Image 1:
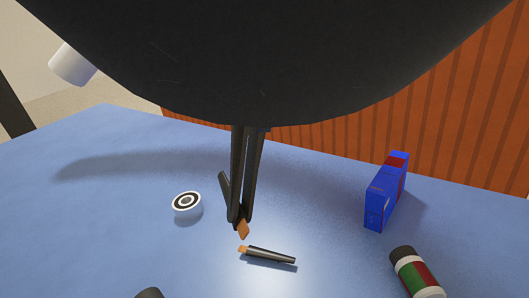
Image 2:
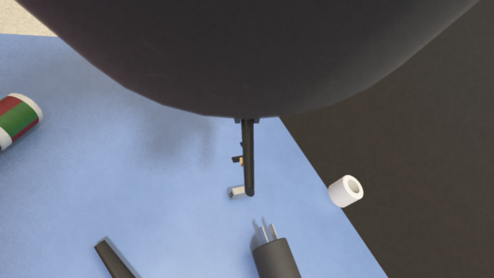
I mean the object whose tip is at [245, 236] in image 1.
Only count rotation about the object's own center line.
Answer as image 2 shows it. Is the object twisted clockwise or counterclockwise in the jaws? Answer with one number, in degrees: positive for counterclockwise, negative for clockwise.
13
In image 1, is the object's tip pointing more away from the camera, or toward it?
Toward
